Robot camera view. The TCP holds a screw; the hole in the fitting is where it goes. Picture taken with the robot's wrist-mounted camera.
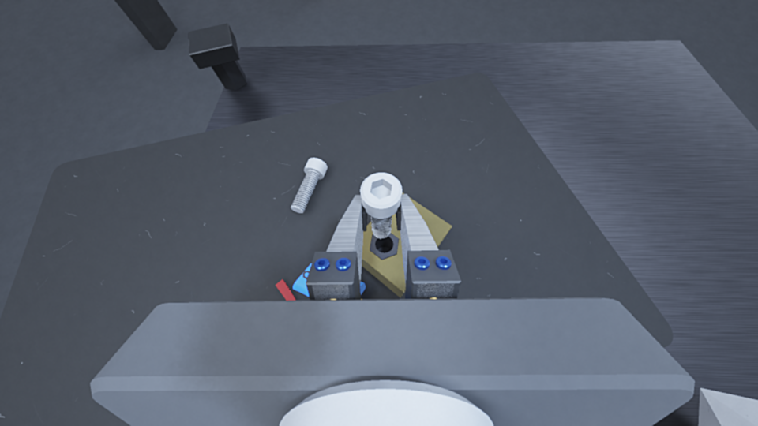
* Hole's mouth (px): [384, 244]
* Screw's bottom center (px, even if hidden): [381, 229]
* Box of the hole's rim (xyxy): [375, 235, 393, 253]
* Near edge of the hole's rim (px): [384, 253]
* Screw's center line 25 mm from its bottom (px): [381, 217]
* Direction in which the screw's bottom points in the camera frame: [0.02, 0.44, 0.90]
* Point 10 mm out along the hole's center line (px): [384, 240]

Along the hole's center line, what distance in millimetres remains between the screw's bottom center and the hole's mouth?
Can't tell exactly from this far: roughly 25 to 50 mm. A closer look would help.
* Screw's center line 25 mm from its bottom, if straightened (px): [381, 217]
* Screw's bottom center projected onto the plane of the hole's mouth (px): [381, 241]
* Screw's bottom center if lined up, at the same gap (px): [384, 232]
